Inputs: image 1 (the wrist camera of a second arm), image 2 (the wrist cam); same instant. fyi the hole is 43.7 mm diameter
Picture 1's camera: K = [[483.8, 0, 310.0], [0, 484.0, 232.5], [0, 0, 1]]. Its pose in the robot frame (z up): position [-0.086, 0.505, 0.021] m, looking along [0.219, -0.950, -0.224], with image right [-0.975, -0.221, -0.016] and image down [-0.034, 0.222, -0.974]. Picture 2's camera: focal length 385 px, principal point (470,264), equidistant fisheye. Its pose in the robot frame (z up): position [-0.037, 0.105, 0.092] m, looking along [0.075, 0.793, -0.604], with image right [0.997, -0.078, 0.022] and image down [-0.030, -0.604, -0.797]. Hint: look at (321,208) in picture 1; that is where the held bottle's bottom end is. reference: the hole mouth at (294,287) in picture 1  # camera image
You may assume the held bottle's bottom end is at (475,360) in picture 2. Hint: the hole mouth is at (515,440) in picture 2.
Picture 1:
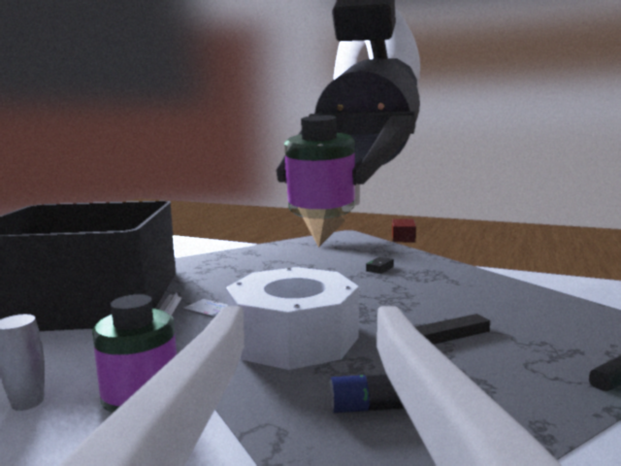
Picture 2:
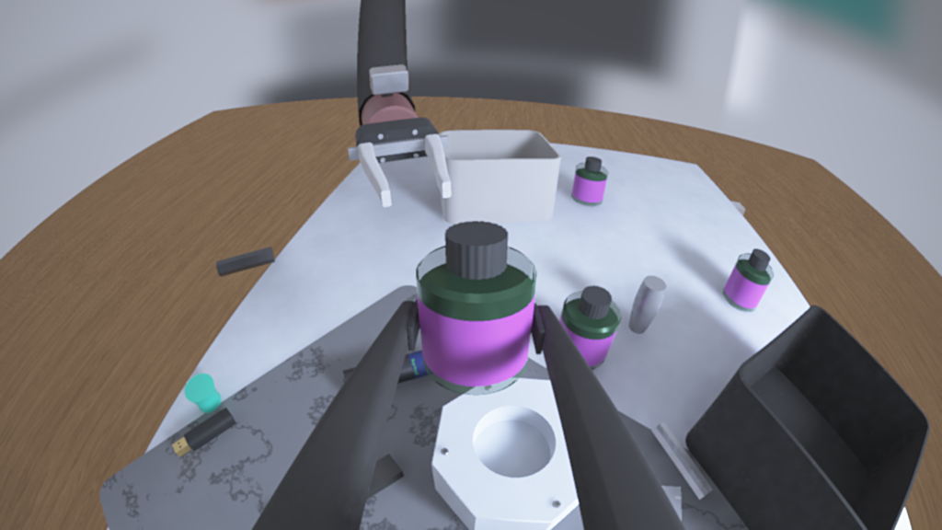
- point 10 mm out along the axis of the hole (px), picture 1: (294,273)
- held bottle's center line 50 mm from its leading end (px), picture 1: (318,130)
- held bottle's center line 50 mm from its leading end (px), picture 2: (476,251)
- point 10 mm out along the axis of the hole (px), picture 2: (517,431)
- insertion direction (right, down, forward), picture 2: [-0.02, 0.80, 0.60]
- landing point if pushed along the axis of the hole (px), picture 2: (471,427)
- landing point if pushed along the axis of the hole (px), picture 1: (322,294)
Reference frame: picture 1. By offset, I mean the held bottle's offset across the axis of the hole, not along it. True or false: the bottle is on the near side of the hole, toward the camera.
True
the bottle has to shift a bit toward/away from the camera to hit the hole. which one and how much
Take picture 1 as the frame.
away, 14.3 mm
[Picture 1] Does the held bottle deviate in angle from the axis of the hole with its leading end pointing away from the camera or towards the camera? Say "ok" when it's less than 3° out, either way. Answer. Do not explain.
away
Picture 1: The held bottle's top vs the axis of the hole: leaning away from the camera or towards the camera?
towards
